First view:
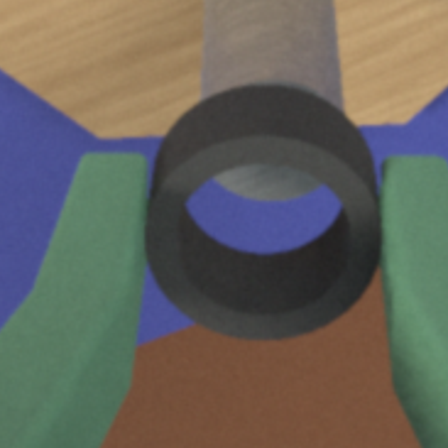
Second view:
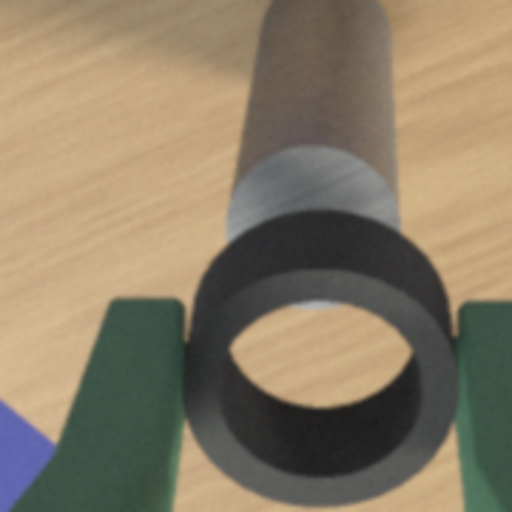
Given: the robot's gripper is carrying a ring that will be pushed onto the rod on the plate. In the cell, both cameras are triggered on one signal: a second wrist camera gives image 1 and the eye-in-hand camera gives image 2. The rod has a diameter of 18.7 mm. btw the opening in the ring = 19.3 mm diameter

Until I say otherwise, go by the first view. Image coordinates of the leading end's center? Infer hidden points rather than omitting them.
(264, 182)

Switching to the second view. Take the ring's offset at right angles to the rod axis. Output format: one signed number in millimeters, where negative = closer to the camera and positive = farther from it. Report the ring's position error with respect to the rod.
4

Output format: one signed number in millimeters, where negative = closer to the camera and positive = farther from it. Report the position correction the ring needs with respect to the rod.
-4

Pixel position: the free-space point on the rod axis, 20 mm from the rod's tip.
(307, 319)

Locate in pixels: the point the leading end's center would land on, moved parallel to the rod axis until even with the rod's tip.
(324, 266)

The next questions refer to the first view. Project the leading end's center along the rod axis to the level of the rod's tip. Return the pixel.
(263, 113)

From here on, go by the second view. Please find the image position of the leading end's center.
(321, 323)

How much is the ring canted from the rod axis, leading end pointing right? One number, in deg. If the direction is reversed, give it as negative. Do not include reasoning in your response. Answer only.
-1

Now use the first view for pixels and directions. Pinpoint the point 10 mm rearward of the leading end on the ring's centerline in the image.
(263, 235)

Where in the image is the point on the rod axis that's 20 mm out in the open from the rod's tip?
(275, 255)

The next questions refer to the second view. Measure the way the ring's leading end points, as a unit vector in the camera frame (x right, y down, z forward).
[0.00, -0.29, 0.96]

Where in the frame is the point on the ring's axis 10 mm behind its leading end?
(320, 384)

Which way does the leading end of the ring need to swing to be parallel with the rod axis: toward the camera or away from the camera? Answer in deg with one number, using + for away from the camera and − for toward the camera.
6

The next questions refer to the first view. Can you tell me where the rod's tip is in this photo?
(272, 141)

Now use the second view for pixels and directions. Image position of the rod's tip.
(313, 228)

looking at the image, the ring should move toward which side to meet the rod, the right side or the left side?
the left side

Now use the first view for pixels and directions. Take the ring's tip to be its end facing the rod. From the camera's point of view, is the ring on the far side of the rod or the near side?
The near side
